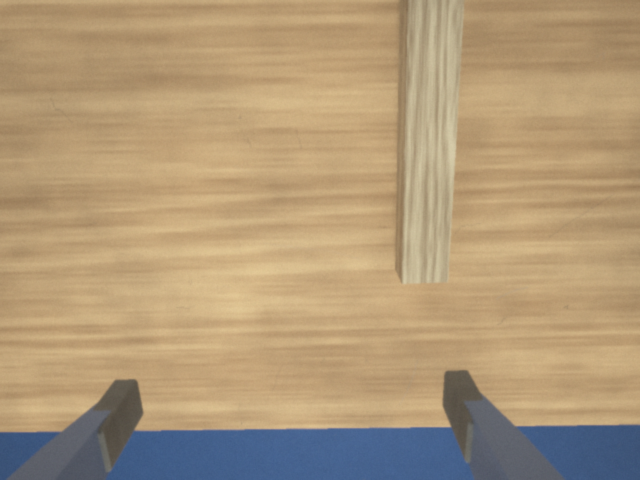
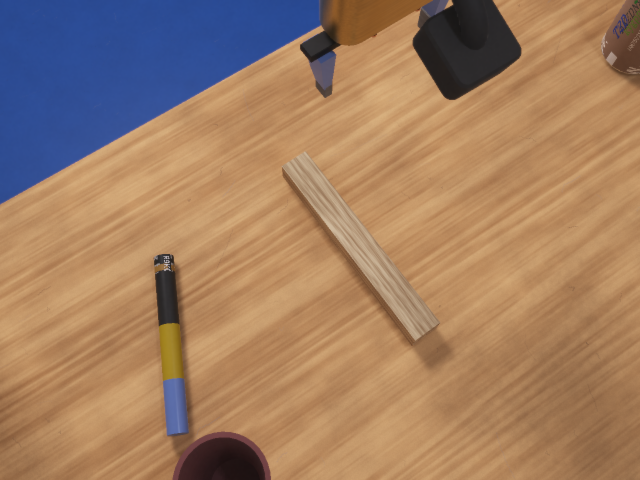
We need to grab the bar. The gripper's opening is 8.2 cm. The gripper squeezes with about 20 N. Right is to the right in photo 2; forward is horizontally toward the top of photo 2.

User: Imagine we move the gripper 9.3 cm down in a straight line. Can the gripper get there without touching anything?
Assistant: Yes.
